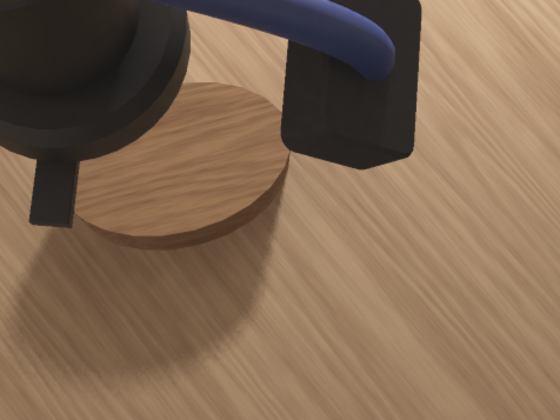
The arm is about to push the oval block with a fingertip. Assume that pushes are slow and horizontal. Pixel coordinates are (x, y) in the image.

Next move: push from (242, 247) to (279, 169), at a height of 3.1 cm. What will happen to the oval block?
It slides, and turns counterclockwise by about 15° (seen from above).
